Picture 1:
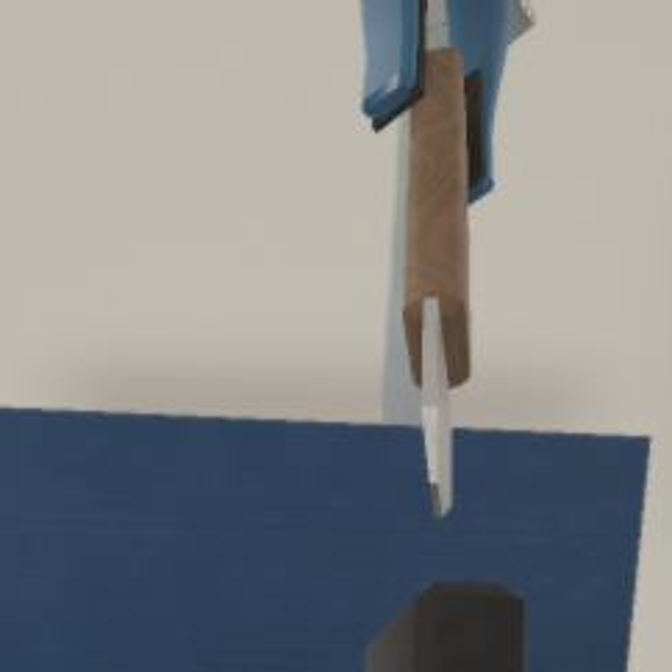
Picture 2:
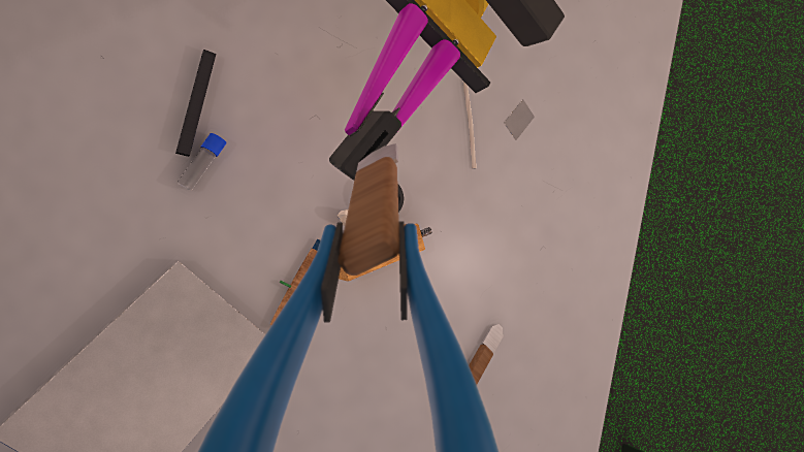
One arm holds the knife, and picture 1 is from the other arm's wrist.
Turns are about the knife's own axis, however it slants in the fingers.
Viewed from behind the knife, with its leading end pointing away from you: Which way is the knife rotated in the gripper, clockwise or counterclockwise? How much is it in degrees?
28° counterclockwise

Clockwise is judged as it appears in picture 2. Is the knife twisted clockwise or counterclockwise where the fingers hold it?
counterclockwise
